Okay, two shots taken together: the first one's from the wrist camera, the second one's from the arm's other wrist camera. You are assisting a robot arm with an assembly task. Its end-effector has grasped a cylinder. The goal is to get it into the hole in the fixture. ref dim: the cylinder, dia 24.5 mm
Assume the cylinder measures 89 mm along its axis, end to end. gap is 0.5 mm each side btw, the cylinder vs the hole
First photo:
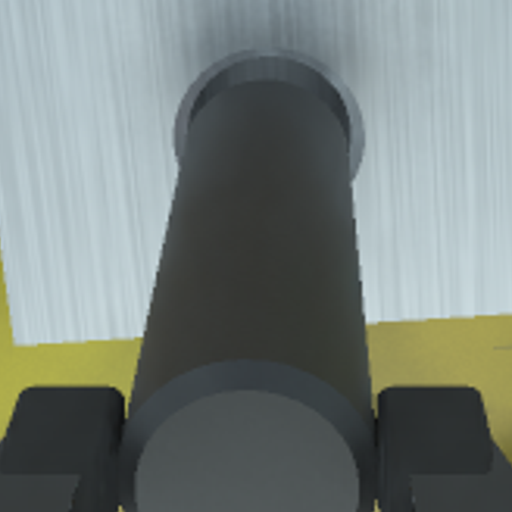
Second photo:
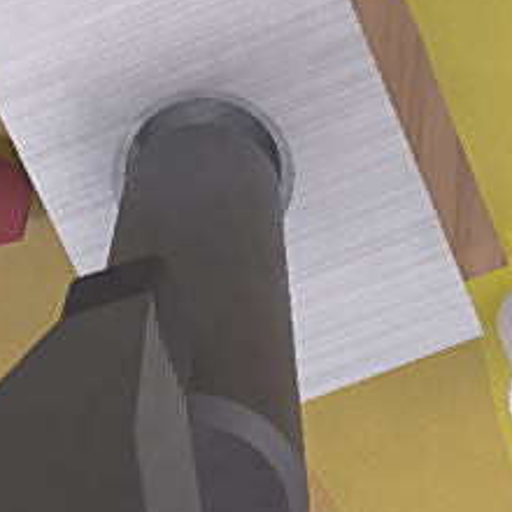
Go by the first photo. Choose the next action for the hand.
It's lined up and straight, so push it straight in.
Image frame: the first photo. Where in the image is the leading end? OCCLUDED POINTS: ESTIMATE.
(266, 153)
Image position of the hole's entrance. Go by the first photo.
(269, 139)
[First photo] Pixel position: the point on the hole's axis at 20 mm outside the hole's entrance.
(266, 187)
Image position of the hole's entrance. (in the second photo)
(203, 177)
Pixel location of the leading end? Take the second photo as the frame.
(202, 194)
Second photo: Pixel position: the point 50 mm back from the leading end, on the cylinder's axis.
(193, 337)
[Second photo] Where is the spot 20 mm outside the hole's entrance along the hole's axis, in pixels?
(200, 223)
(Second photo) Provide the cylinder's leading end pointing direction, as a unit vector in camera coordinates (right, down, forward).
[0.00, -0.29, 0.96]
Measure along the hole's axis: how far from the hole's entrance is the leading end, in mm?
7 mm
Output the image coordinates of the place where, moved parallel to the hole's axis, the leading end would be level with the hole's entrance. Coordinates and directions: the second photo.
(202, 179)
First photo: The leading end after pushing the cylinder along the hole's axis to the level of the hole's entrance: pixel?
(267, 138)
